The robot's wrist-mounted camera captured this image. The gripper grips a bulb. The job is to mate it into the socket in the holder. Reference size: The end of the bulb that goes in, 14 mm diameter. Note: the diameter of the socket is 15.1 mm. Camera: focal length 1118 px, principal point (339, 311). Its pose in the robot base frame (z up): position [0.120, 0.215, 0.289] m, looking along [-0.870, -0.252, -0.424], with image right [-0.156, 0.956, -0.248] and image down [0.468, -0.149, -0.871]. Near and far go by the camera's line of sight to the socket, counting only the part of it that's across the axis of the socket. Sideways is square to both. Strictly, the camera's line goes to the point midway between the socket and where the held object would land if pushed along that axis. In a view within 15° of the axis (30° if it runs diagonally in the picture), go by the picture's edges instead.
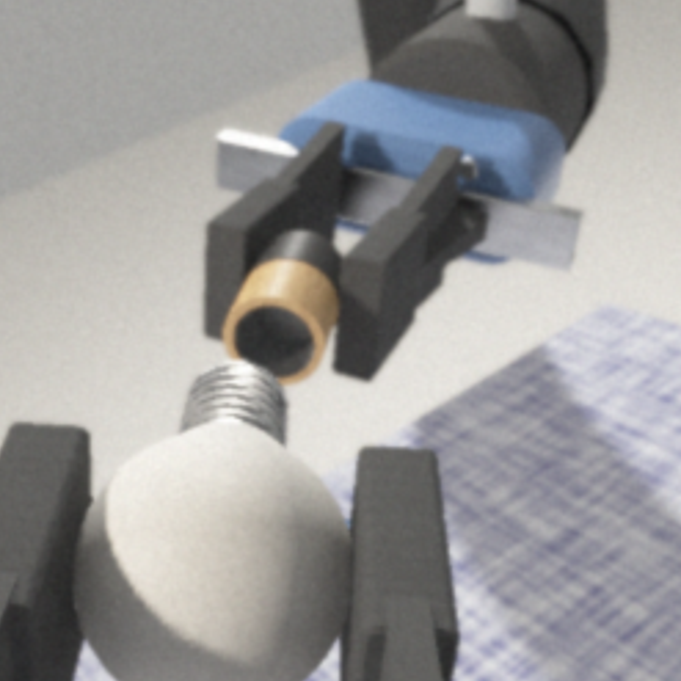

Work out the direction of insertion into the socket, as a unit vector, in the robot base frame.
[-1.00, 0.00, -0.01]

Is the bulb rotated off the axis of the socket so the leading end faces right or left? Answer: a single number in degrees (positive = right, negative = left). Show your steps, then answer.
Leading end at (237, 403)
30 mm back along its center line: (216, 559)
If it were straight, that would be at (172, 548)
The difference has a component of 44.8 px right
At about 9.13 px/mm, that's 44.8 / 9.13 = 4.9 mm
Its rear end leans asin(4.9 / 30) = 9° that way, so its leading end points left
Final answer: -9

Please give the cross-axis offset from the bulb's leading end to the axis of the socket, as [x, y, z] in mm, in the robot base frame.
[0.2, -10.1, -15.7]

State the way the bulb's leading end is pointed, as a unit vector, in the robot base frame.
[-0.99, -0.15, 0.07]

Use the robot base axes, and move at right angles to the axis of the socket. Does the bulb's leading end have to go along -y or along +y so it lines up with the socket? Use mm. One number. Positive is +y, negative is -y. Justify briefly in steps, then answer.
Move right ≈ 1.3 mm, along [0.01, 0.80, -0.60]
Move to the far side ≈ 18.6 mm, along [0.01, -0.60, -0.80]
y: 1.3 × 0.8 + 18.6 × -0.6 = -10.1 mm
Final answer: -10.1

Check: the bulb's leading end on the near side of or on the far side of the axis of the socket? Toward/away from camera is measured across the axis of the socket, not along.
near side

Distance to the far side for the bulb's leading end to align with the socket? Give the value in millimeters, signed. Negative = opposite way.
18.6

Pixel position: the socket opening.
(273, 342)

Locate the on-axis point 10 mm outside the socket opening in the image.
(261, 370)

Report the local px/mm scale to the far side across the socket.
4.8

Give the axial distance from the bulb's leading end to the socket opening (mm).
47.6

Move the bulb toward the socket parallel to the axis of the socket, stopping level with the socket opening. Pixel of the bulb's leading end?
(304, 254)
